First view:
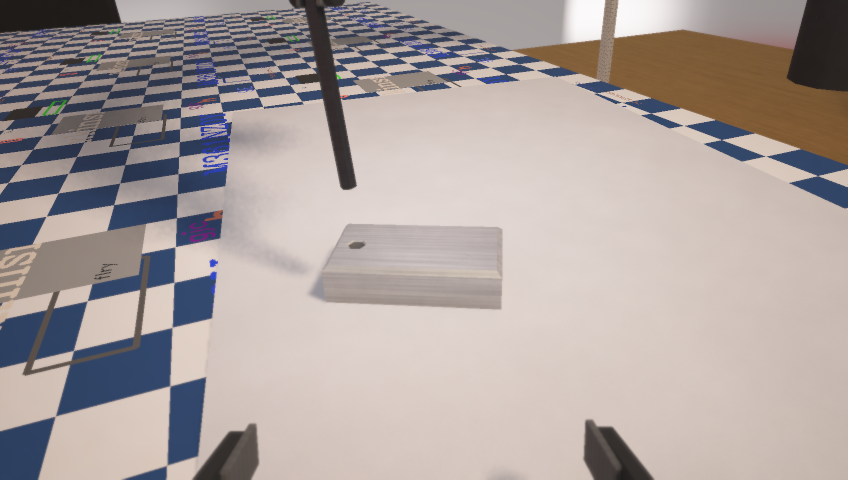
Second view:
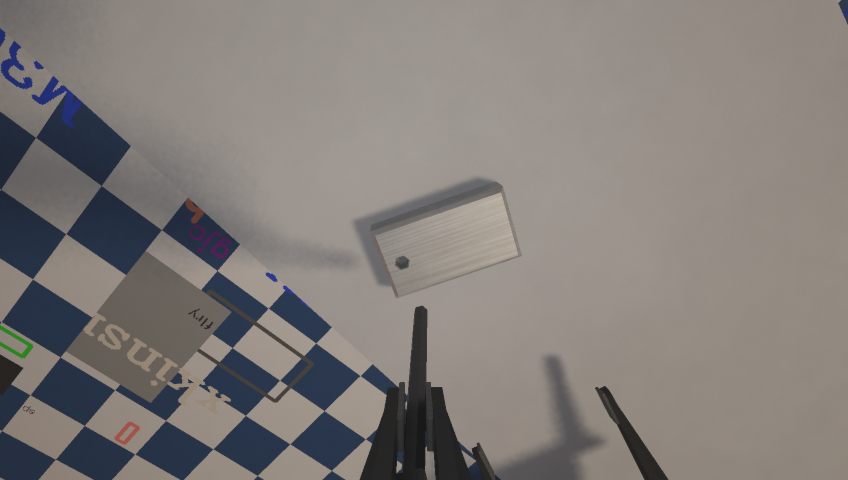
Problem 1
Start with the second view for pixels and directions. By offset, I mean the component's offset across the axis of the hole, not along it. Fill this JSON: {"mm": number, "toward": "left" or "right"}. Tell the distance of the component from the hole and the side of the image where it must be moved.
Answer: {"mm": 5.9, "toward": "left"}

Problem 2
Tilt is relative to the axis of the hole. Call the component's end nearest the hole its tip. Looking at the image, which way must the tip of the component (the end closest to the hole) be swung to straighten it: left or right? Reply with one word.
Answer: left

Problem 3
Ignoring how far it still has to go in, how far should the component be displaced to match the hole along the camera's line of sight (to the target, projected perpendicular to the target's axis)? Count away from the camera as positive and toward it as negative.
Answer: -11.0 mm

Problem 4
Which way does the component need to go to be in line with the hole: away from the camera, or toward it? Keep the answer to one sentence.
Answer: It needs to go toward the camera.
